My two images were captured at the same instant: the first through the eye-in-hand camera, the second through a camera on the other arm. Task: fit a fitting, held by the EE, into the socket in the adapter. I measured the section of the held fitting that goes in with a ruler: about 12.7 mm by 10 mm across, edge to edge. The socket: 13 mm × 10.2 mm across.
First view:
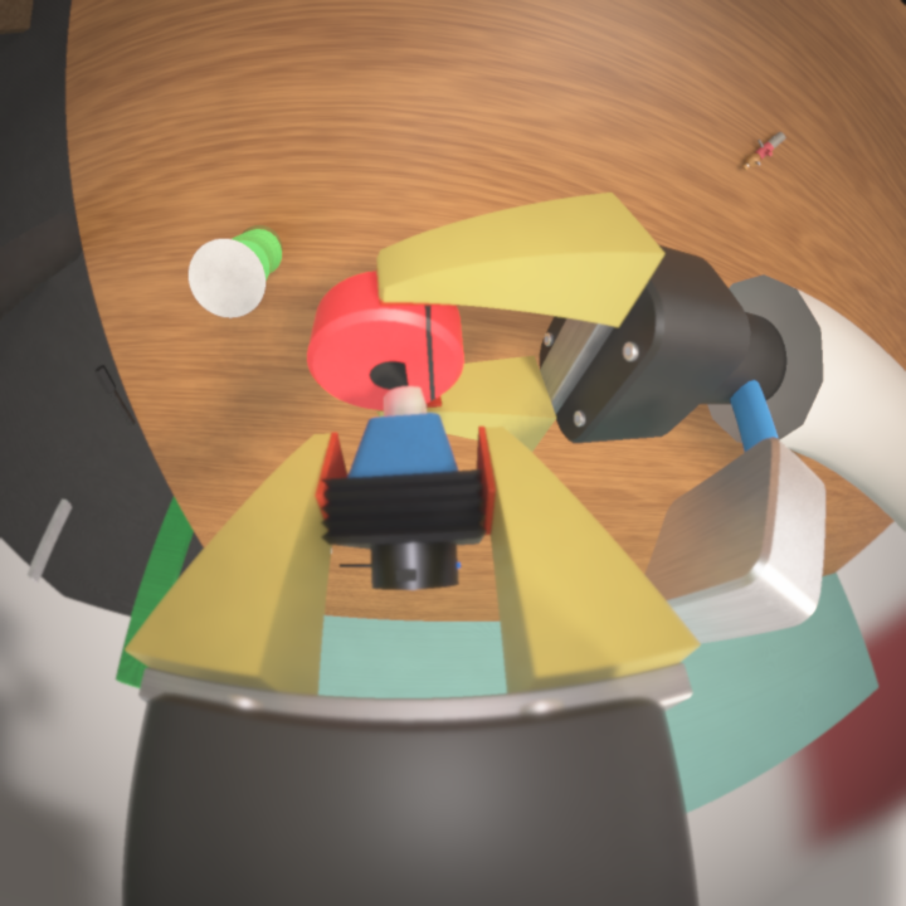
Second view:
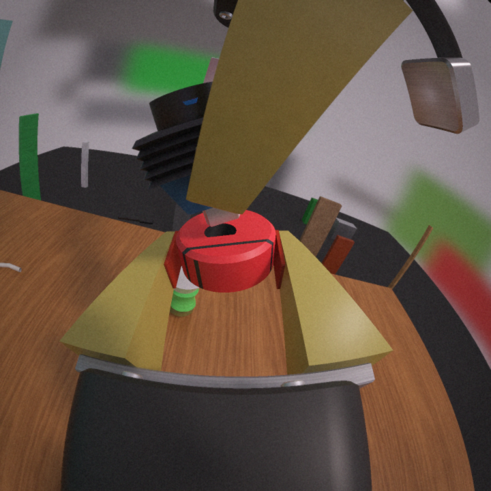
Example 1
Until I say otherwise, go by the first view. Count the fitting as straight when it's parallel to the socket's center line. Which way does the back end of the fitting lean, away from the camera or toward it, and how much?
Away from the camera, 11 degrees.
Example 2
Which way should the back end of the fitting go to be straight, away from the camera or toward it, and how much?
Toward the camera, 11 degrees.
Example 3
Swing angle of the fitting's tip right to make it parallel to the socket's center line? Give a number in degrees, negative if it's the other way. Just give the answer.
+2
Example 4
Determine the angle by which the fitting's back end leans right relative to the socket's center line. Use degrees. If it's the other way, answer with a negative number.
+2
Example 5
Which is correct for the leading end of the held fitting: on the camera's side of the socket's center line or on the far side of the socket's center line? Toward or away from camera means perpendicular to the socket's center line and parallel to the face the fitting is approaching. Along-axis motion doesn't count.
camera's side
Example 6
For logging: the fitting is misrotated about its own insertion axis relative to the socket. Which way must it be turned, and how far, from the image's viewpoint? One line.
clockwise 4 degrees
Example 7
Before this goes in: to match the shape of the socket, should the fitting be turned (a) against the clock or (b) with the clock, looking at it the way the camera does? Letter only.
b
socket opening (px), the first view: [393, 376]
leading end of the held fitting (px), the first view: [409, 396]
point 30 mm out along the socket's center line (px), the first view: [390, 482]
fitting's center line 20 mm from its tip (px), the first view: [411, 475]
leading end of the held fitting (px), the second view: [223, 218]
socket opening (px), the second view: [220, 231]
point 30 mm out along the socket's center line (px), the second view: [214, 156]
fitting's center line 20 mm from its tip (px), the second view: [208, 166]
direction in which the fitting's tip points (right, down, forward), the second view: [0.21, 0.77, 0.60]
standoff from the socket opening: 7.8 mm
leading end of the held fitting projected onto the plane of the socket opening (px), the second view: [224, 236]
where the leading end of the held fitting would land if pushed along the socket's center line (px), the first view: [409, 372]
